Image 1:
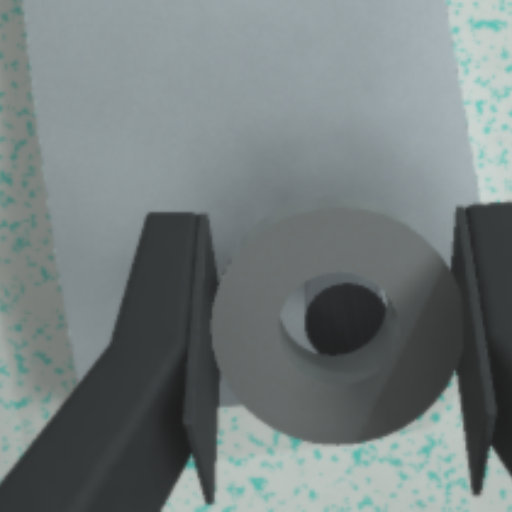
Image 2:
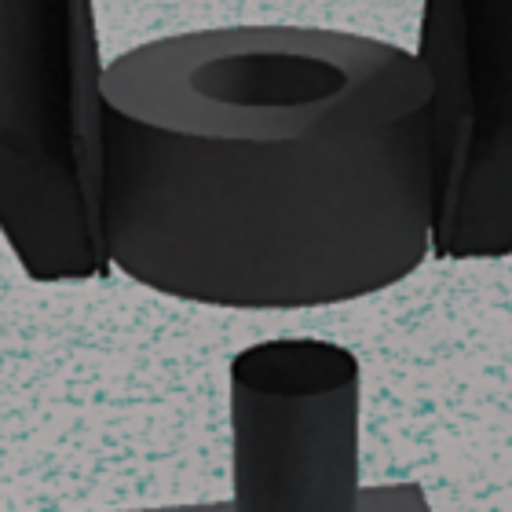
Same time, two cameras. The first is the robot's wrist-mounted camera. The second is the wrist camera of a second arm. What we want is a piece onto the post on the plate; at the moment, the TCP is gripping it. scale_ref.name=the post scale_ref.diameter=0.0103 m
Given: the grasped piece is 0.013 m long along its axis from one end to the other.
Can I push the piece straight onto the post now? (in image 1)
Not yet. Shift the piece 0.19 cm to the right and 0.40 cm toward the bottom of the picture. Then slide it straight on.
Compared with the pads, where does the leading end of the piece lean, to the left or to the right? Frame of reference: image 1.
Left
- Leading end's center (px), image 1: [333, 305]
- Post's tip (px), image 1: [347, 323]
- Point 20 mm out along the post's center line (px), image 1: [354, 360]
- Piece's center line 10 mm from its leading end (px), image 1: [337, 322]
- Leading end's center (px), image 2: [267, 241]
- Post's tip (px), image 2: [294, 366]
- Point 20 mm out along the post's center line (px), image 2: [290, 127]
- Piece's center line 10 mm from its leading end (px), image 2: [267, 121]
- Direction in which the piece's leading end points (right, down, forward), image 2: [0.00, 0.87, 0.49]
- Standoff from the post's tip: 0.91 cm
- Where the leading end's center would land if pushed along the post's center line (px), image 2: [269, 344]
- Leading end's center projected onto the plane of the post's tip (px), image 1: [331, 292]
